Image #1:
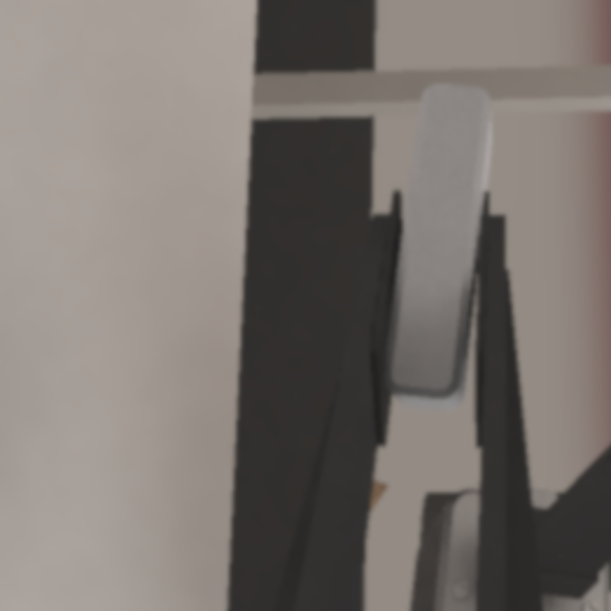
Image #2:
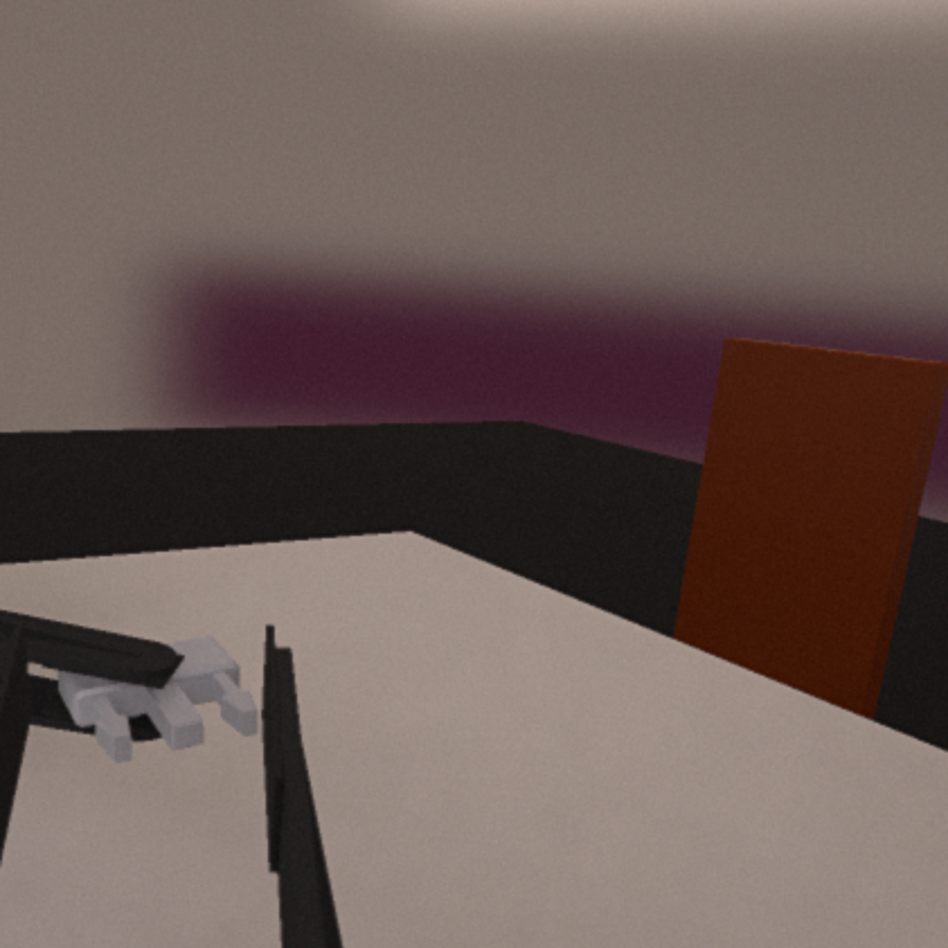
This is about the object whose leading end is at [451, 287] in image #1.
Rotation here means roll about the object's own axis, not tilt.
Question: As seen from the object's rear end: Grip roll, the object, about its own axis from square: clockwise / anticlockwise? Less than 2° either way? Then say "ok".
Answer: Clockwise
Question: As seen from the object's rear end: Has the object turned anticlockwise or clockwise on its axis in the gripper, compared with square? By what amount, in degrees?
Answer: Clockwise, 5°
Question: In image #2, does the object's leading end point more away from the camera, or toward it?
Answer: Toward
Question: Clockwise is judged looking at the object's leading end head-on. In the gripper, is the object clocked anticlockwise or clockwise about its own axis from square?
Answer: Anticlockwise
